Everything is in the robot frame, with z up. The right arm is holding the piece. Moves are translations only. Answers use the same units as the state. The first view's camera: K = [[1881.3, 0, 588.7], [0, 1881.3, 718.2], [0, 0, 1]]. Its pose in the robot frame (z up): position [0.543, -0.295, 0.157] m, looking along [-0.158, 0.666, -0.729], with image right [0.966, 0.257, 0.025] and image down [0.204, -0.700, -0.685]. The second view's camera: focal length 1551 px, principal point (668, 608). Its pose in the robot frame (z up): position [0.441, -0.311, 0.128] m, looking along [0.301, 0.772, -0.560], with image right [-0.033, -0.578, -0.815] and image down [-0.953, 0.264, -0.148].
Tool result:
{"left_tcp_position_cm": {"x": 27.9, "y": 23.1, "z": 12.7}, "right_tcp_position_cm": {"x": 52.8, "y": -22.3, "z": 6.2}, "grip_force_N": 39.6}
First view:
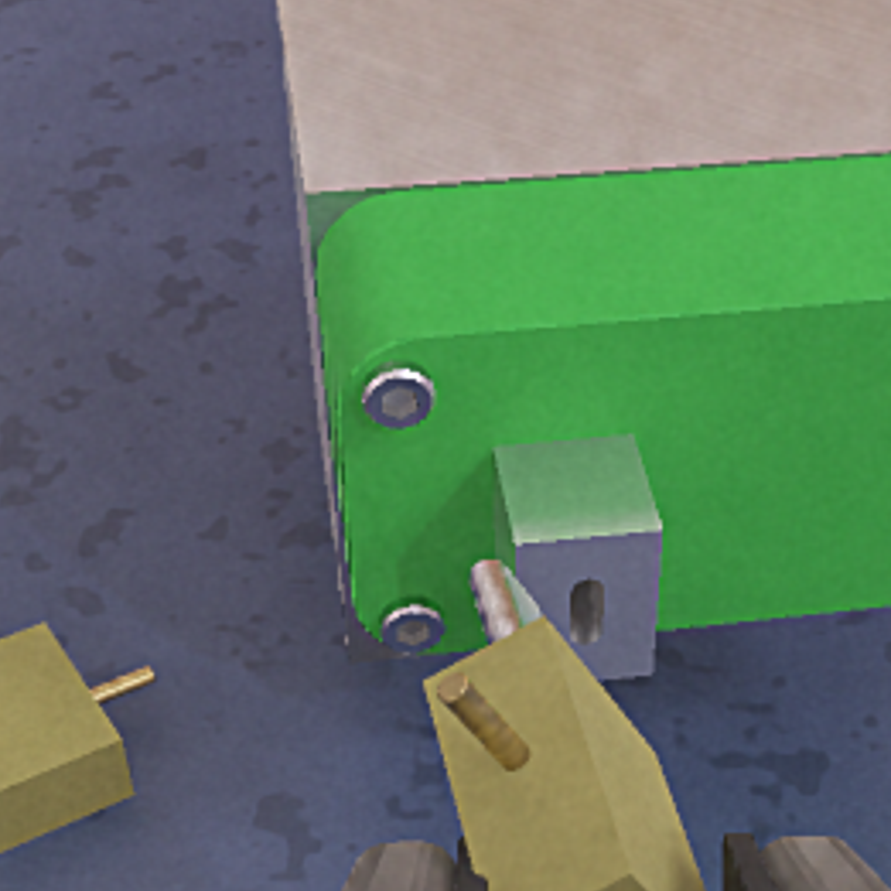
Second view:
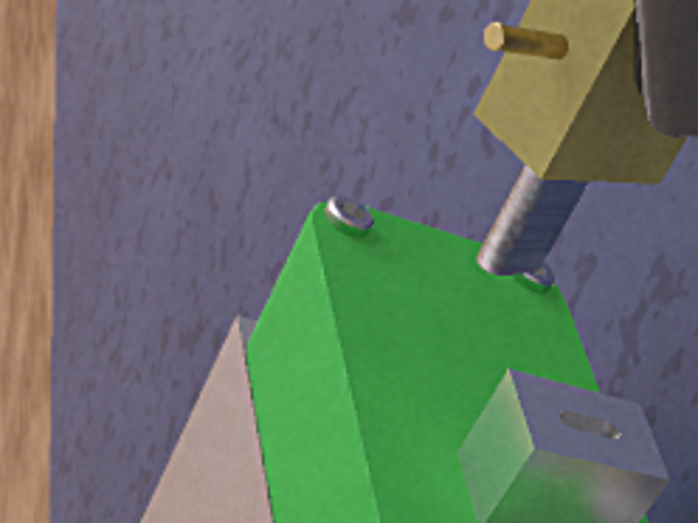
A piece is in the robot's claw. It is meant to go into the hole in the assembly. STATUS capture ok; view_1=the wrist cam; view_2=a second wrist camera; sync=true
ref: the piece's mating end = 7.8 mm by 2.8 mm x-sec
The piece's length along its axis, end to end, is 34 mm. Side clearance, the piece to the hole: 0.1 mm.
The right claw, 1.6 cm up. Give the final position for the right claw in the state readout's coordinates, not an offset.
{"x": 52.8, "y": -22.3, "z": 7.8}
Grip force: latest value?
39.6 N
